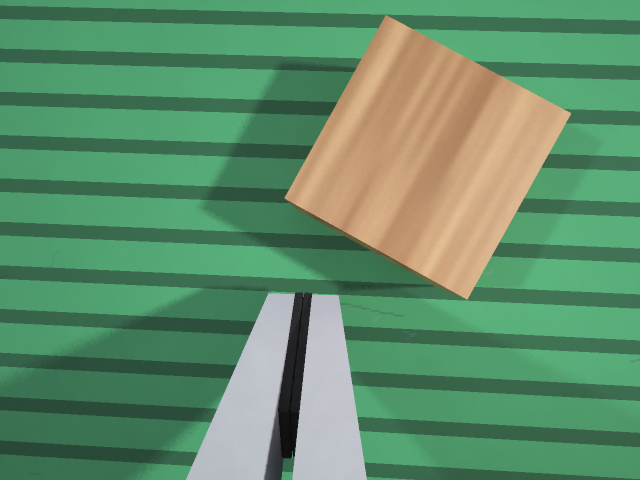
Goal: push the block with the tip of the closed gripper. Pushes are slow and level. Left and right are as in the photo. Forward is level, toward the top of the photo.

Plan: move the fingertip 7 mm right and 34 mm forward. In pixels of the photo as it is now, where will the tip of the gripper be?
[330, 187]

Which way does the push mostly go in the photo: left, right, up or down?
up

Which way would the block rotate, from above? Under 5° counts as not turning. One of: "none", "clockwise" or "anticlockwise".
clockwise

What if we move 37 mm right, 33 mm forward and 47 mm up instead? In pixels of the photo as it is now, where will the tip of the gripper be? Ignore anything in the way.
[534, 145]
